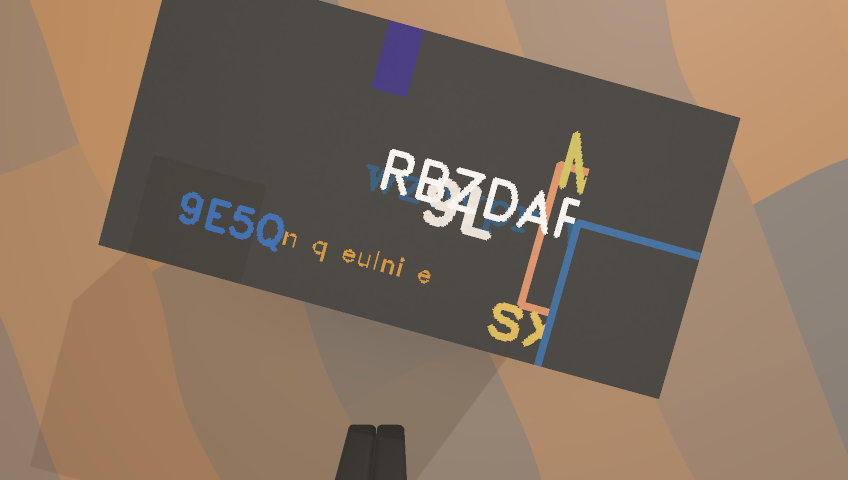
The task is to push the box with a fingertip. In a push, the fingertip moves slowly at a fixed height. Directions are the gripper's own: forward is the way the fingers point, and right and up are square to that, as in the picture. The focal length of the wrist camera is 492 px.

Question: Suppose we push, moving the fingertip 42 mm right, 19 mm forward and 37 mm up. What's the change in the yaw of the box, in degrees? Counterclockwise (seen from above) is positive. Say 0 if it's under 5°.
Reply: 24

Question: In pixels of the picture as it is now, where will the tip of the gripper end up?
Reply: [568, 254]
